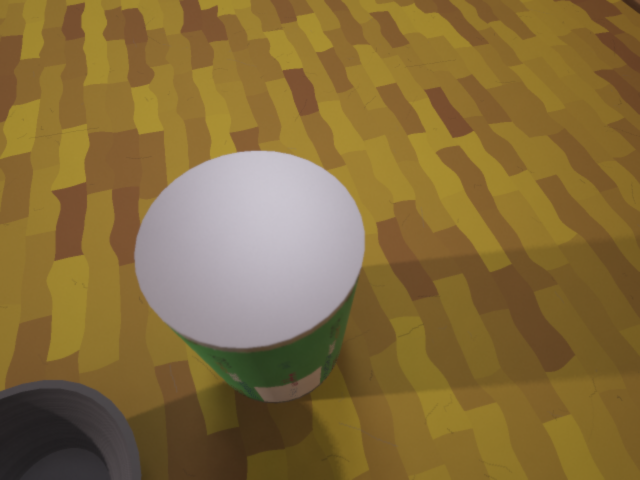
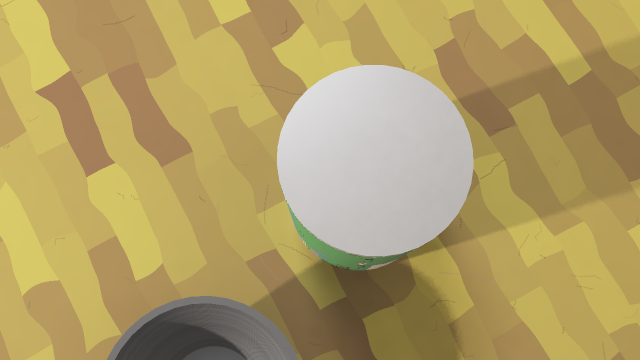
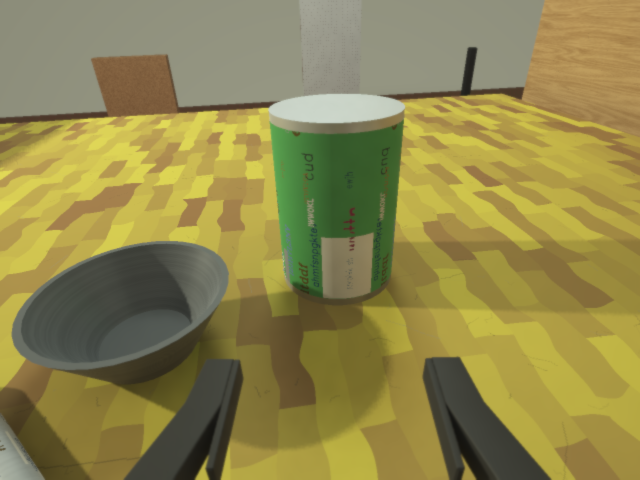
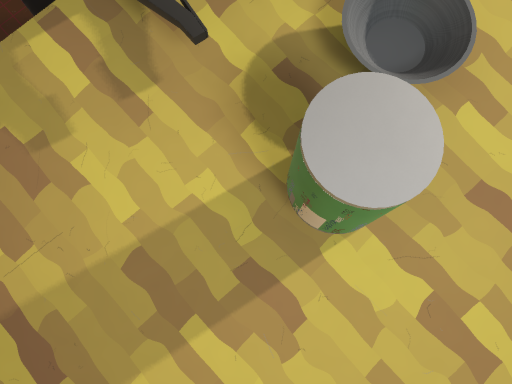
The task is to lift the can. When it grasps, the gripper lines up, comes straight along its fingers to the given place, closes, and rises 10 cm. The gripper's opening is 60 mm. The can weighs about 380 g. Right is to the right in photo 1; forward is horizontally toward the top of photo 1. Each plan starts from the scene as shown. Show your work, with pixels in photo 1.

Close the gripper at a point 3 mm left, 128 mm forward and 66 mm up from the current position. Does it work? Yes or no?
Open fingertips: (183, 234) and (380, 212)
Their height above the table: 119 mm
Way in: clear.
Between the pads: nothing. They close 4 mm to the side of it.
Answer: No

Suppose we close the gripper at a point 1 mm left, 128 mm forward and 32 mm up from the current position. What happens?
Open fingertips: (214, 280) and (370, 261)
Their height above the table: 85 mm
Way in: a finger hits the can at (216, 363).
Answer: A finger hits the can on the way in.
